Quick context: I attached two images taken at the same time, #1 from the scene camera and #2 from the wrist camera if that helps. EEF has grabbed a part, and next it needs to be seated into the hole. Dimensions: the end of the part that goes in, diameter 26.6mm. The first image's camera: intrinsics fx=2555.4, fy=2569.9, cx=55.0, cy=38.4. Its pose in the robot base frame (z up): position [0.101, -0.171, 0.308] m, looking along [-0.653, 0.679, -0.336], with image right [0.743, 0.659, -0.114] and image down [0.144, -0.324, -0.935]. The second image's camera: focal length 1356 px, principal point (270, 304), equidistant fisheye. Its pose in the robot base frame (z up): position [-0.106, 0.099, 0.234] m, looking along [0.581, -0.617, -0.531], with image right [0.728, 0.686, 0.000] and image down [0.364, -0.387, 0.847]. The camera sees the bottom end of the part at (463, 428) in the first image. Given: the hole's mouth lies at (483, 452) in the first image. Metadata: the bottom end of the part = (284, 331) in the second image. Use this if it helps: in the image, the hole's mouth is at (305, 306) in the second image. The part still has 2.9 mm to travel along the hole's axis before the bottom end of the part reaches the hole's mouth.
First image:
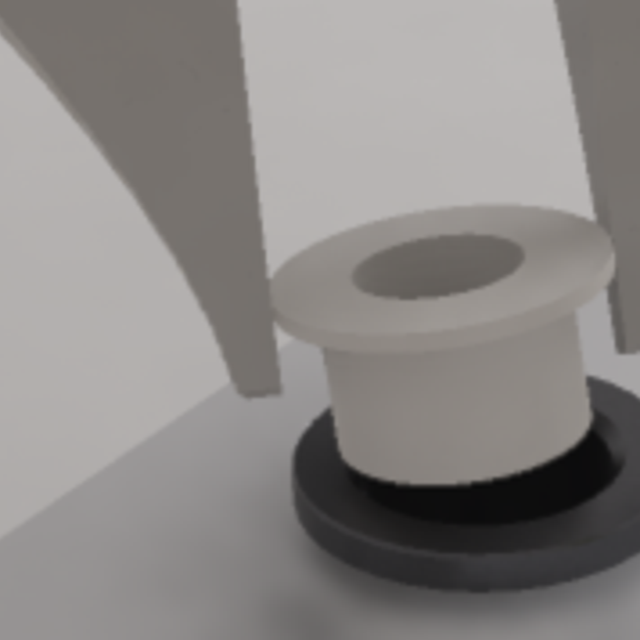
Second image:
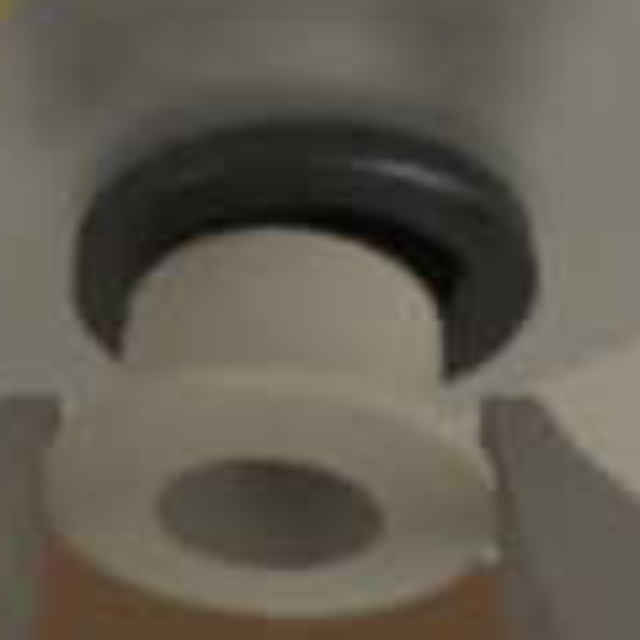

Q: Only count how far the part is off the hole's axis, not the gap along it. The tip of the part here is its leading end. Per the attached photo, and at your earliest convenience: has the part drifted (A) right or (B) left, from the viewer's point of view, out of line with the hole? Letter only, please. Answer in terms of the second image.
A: B
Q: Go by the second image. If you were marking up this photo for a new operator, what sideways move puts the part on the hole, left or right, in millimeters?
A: Right, 2 mm
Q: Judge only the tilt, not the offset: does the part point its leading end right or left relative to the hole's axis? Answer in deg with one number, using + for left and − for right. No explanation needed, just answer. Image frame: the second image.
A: -4
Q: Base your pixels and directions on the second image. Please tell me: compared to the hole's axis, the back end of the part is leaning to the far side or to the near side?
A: Near side
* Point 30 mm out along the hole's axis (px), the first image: (466, 190)
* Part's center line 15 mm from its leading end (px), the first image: (442, 295)
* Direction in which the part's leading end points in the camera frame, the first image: [0.19, 0.95, 0.24]
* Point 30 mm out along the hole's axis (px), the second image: (310, 636)
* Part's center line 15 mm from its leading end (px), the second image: (271, 482)
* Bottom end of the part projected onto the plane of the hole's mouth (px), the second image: (284, 303)
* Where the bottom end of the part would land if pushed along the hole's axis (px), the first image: (465, 452)
